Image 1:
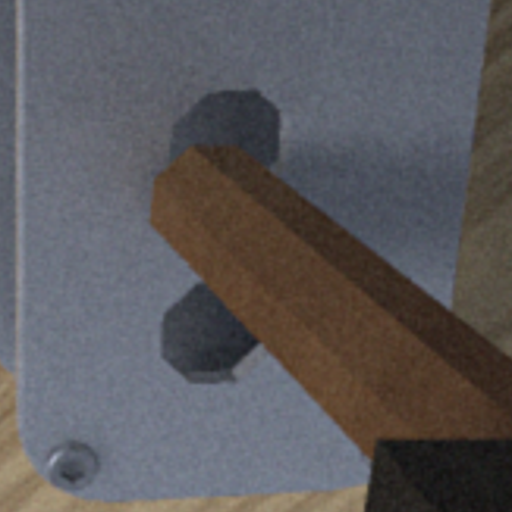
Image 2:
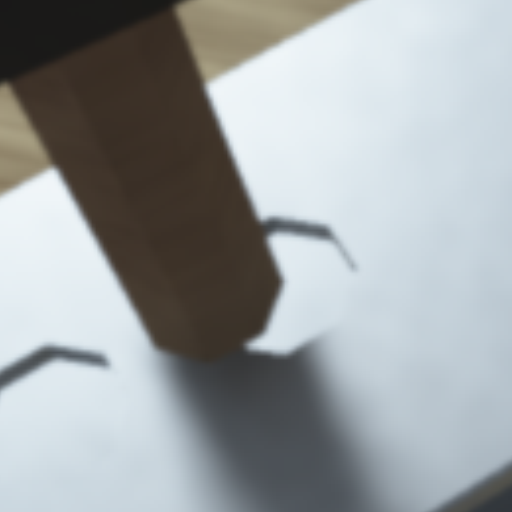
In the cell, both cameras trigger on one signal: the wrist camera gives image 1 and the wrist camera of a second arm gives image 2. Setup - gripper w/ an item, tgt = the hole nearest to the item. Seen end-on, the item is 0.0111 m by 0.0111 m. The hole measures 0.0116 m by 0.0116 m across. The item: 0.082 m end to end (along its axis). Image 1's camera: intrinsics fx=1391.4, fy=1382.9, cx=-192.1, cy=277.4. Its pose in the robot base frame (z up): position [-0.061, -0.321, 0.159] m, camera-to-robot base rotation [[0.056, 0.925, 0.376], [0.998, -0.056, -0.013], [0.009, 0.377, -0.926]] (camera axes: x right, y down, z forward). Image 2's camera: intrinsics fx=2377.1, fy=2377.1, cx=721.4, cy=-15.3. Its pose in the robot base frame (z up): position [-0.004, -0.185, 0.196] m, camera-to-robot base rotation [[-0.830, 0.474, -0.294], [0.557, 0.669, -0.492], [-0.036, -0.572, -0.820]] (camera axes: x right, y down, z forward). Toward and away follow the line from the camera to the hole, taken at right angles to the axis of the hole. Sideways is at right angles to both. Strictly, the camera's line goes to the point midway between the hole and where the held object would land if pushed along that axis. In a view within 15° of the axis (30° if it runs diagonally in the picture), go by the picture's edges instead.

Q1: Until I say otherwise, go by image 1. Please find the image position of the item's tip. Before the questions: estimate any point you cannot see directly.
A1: (206, 199)
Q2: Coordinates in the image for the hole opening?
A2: (229, 148)
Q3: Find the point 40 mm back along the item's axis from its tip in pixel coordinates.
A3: (407, 384)
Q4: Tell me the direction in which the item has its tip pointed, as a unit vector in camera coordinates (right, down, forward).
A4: [-0.10, -0.38, 0.92]
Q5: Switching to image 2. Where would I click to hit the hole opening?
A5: (278, 283)
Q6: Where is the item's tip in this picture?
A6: (208, 292)
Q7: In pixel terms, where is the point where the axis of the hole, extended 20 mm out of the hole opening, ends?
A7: (225, 153)
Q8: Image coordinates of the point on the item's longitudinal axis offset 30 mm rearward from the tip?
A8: (125, 118)
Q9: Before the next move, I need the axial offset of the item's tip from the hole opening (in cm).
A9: 0.07 cm
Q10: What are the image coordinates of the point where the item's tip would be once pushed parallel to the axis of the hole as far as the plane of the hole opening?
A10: (210, 295)
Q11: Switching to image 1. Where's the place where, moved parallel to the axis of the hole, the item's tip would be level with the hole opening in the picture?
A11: (205, 197)
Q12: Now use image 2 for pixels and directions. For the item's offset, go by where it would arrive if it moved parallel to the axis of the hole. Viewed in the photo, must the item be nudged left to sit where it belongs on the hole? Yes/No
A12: No
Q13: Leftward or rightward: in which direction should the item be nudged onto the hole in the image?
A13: Rightward
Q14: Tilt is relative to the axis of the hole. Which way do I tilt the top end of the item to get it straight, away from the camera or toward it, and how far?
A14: Away from the camera, 5 degrees
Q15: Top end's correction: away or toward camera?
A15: away
